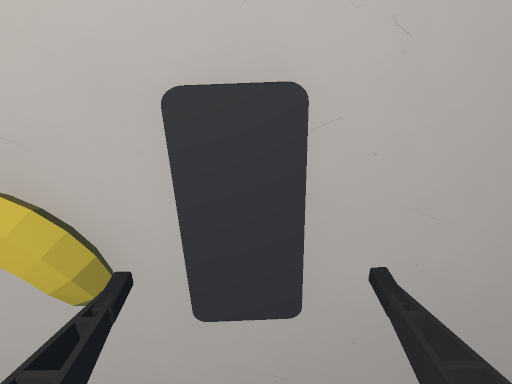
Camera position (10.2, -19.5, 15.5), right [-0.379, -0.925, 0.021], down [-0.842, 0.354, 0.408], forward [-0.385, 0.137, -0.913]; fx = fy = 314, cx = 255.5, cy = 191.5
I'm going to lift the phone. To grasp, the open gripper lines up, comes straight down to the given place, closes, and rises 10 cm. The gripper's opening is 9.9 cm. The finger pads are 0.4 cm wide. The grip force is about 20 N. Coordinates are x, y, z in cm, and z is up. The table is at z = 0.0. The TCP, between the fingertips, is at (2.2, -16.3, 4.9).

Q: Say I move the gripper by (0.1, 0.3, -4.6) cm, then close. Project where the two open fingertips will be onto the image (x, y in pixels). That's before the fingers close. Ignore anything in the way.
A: (154, 223) and (333, 220)

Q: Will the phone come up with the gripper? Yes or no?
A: Yes

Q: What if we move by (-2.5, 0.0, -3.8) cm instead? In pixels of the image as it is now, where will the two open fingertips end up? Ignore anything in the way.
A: (179, 267) and (356, 264)

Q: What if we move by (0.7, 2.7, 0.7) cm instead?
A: (58, 297) and (306, 293)
